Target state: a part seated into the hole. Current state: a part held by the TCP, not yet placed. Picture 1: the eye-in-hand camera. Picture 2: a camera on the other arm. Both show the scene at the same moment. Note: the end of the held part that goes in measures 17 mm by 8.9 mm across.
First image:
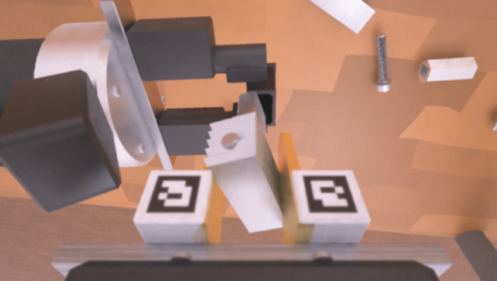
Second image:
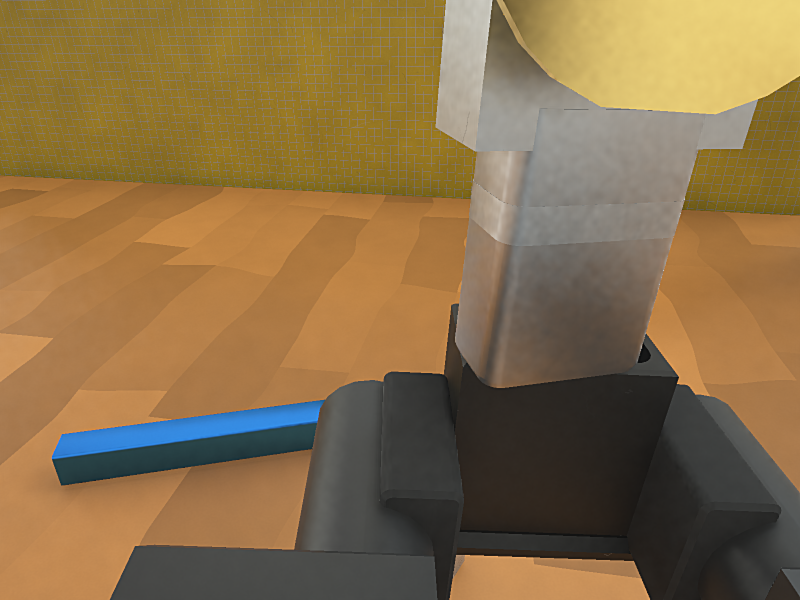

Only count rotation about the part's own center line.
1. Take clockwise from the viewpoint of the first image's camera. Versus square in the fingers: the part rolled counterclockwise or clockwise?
counterclockwise

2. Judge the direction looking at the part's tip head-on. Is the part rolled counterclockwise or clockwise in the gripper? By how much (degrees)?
clockwise, 18°

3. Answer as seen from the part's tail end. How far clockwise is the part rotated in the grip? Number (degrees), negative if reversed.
-18

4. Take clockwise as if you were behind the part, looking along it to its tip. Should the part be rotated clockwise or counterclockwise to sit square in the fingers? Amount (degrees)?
clockwise, 18°
